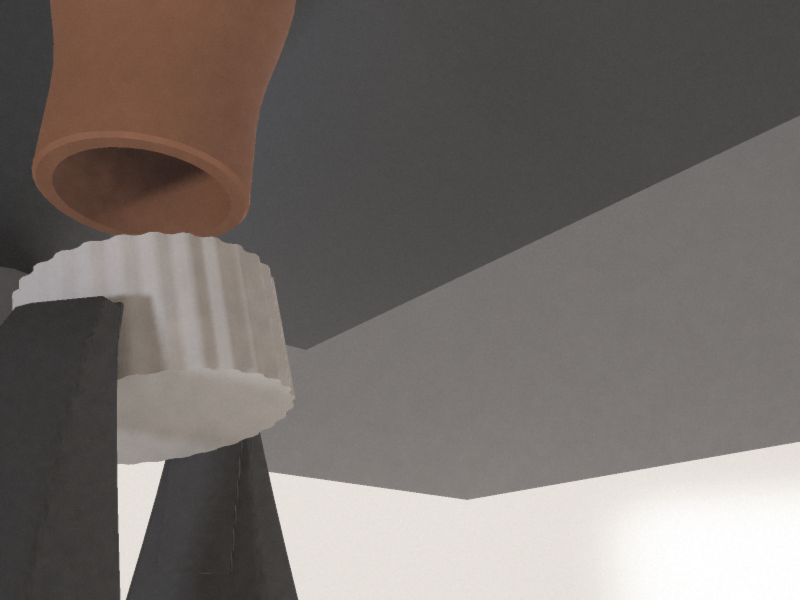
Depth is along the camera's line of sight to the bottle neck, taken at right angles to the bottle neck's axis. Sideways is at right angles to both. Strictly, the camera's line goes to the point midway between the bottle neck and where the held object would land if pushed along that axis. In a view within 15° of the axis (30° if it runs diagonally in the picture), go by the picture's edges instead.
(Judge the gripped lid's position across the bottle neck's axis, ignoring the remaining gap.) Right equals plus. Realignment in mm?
-2.9 mm
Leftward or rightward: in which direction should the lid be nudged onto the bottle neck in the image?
Leftward
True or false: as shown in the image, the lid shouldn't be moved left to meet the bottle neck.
False
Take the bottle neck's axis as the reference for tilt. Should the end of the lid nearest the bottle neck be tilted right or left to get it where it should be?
right
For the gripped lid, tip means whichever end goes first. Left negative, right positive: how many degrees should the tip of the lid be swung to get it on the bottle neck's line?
12°
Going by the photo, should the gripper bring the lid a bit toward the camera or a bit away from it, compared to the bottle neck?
A bit toward the camera, 4.1 mm.
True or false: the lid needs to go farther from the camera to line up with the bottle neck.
False
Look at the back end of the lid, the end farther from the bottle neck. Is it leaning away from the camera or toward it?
Toward it
